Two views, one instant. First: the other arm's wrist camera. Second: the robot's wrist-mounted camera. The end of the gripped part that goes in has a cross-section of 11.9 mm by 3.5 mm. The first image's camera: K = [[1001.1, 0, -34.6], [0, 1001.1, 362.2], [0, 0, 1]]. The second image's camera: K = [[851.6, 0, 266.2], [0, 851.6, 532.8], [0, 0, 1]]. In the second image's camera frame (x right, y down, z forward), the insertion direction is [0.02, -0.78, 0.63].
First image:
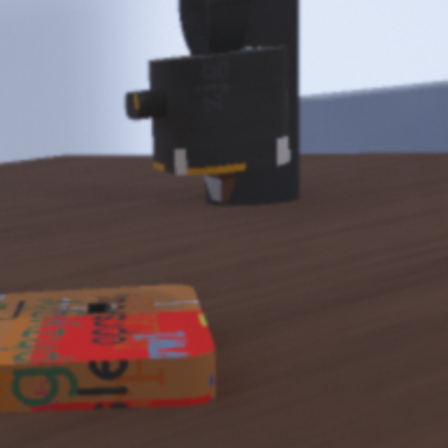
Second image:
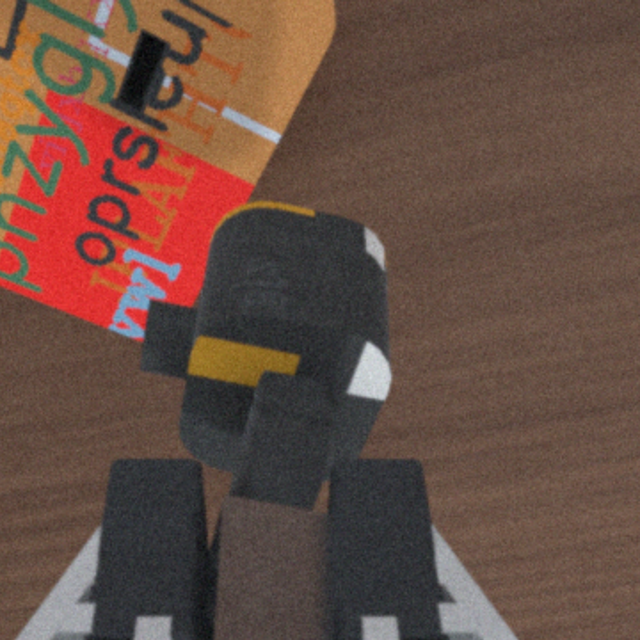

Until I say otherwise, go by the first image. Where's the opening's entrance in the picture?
[97, 307]

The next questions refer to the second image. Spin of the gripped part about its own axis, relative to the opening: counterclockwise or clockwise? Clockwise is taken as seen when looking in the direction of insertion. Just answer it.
counterclockwise

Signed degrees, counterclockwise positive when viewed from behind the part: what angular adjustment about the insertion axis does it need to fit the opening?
-15.1

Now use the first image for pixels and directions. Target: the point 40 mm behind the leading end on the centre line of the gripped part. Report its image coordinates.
[213, 25]

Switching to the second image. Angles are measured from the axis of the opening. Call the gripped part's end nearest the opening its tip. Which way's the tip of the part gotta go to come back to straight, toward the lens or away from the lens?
Away

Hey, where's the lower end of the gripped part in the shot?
[290, 262]

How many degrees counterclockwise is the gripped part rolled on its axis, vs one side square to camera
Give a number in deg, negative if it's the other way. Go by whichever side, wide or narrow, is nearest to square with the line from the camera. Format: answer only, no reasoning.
-9.5

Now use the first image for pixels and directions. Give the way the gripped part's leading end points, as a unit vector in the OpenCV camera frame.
[0.11, 0.95, 0.29]

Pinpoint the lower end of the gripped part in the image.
[220, 200]

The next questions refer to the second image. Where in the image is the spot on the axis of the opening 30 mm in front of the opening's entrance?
[118, 165]

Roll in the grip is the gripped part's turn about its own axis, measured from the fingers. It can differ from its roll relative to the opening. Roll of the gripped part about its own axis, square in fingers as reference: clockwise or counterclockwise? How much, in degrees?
clockwise, 11.7 degrees

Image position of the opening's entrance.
[141, 74]

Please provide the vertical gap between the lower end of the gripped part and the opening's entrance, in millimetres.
25.9 mm

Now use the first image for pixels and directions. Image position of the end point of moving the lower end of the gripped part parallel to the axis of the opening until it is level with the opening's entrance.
[222, 305]

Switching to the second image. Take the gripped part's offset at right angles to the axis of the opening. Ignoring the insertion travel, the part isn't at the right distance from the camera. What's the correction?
Bring it closer to the camera.

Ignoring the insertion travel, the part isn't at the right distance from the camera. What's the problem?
It's too far from the camera.

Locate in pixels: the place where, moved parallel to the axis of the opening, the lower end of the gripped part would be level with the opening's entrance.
[290, 180]

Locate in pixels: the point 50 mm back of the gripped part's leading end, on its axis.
[273, 497]

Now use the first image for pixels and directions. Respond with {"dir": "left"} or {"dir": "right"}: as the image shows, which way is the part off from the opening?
{"dir": "right"}

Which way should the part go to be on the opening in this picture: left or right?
left
